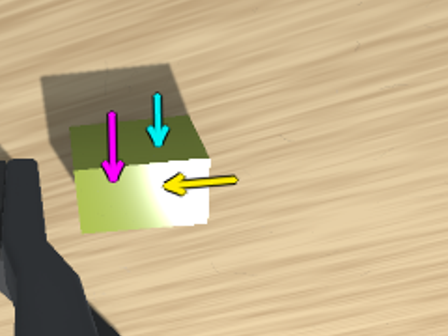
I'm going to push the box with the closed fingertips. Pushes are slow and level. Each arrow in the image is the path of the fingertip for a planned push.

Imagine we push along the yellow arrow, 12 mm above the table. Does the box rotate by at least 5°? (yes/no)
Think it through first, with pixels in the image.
The push goes from (234, 179) to (167, 185).
In the image, it goes mostly left.
The center of mass is at (136, 173). Projected to the push's height, it's at (134, 166).
The push's line passes below the center of mass.
Pushing left, below the center of mass, turns it clockwise.
Answer: yes
